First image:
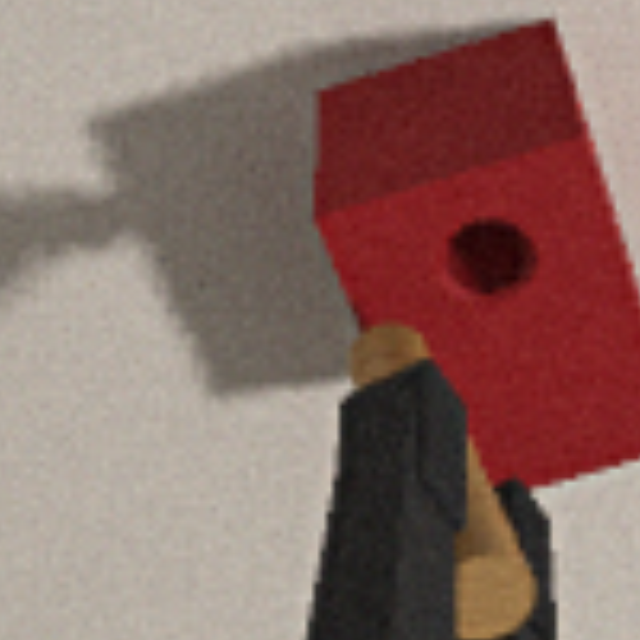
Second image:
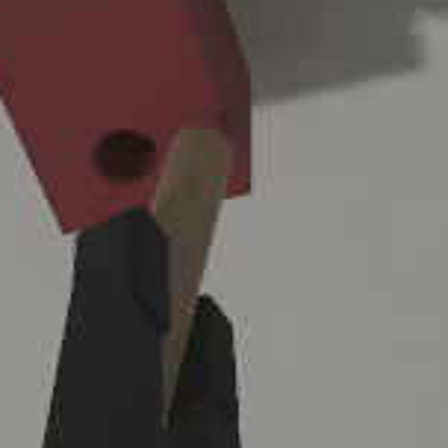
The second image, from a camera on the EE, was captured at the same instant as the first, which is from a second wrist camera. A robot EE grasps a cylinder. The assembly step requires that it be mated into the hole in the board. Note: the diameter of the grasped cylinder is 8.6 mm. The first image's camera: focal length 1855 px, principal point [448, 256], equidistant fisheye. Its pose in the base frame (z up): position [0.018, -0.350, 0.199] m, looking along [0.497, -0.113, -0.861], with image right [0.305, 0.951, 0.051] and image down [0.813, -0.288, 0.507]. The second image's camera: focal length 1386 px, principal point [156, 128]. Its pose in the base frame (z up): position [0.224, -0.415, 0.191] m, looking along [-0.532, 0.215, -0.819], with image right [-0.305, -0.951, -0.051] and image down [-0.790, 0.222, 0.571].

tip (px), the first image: [388, 361]
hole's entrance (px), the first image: [486, 261]
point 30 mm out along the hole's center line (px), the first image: [509, 427]
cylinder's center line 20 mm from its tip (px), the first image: [426, 454]
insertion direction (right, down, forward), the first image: [-0.05, -0.51, 0.86]
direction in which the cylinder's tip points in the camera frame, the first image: [-0.21, -0.39, 0.90]
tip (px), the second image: [202, 151]
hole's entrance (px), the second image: [127, 158]
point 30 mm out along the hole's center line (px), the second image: [111, 298]
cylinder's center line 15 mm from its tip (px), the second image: [180, 228]
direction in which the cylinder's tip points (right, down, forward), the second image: [0.21, -0.65, 0.73]
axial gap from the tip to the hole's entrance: 7.6 mm
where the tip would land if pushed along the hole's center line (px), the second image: [203, 119]
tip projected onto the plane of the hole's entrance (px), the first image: [386, 321]
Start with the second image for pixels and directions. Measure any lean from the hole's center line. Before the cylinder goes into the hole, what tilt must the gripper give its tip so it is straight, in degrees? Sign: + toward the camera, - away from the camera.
-7°
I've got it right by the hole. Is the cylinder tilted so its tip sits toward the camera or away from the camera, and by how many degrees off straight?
Tip toward the camera, 7°
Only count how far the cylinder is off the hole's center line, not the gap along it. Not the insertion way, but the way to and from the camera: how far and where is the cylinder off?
7.9 mm too close to the camera
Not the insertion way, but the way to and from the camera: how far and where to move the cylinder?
7.9 mm farther from the camera
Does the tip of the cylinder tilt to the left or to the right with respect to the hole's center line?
right
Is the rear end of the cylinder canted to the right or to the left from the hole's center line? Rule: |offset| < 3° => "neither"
left
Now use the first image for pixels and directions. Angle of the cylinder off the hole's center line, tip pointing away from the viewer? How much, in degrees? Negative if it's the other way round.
6
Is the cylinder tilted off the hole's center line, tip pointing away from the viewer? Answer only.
yes
